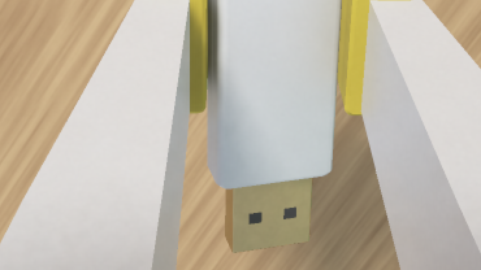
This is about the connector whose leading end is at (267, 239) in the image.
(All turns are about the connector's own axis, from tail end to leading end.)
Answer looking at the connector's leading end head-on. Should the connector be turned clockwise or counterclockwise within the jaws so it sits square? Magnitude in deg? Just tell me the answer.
counterclockwise, 15.4°
